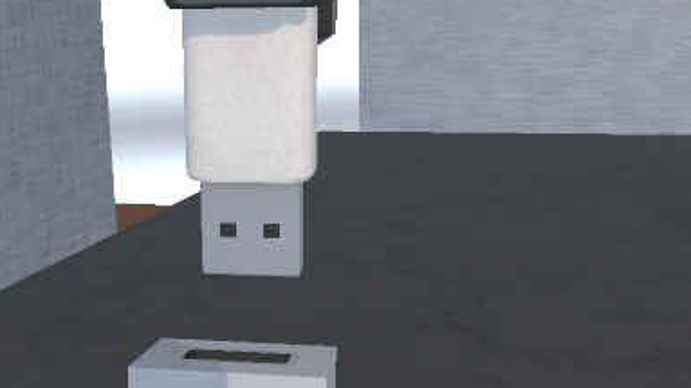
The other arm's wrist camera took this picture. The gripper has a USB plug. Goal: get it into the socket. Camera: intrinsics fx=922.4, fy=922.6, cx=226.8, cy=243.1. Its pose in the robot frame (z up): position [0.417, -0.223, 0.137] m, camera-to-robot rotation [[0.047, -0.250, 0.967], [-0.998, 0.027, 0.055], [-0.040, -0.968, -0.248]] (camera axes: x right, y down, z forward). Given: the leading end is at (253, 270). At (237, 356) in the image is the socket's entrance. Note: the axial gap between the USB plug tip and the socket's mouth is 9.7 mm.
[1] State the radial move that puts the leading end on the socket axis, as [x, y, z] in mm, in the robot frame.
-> [-4.9, 1.7, 0.7]
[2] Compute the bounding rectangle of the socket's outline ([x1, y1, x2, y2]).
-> [180, 348, 292, 364]
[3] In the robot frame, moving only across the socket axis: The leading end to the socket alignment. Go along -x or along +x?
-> -x
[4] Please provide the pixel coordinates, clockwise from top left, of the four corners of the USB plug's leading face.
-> (209, 264), (303, 267), (299, 277), (202, 274)
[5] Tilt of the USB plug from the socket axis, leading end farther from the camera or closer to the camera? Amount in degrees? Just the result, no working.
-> 7° farther
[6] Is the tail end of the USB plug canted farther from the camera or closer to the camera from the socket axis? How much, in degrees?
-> 7° closer
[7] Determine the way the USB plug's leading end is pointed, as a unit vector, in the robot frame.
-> [0.00, 0.02, -1.00]
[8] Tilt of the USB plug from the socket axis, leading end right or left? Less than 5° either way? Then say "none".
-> none
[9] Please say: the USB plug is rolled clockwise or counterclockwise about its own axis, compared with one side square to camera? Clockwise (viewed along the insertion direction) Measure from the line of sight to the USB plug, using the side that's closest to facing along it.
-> clockwise
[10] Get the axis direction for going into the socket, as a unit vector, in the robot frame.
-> [-0.13, 0.04, -0.99]
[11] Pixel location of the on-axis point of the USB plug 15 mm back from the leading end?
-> (251, 150)
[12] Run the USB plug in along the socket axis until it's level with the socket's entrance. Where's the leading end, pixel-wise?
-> (252, 347)
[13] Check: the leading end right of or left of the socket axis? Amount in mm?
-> 1.9 mm right
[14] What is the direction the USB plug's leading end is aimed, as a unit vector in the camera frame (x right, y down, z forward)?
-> [0.02, 0.97, 0.25]
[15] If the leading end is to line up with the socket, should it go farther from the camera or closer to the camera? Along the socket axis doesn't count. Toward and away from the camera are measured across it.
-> closer
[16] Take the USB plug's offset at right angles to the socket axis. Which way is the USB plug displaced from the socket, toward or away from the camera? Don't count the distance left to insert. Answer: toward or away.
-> away
